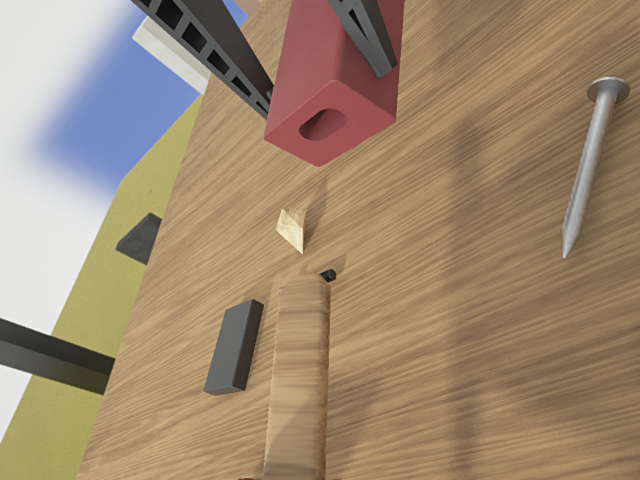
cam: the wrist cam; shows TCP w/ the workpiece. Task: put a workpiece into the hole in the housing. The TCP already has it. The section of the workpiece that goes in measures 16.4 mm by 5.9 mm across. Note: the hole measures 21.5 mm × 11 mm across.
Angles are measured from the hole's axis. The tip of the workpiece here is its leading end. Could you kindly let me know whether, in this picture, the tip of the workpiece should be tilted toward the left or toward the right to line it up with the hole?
The tip should be tilted toward the right.
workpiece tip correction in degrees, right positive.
4
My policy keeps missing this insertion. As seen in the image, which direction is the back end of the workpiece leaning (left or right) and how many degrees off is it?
Right, 4 degrees
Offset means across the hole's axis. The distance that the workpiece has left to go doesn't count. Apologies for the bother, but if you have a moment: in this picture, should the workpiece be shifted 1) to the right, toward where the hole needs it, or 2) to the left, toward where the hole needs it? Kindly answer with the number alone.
2
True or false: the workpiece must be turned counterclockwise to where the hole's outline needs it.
True
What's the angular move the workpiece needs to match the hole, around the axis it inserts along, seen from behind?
32 degrees counterclockwise
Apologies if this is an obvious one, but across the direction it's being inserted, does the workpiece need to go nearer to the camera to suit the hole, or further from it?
nearer
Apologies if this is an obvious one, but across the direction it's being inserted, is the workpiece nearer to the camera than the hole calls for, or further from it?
further
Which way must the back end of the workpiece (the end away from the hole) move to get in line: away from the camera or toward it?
Away from the camera
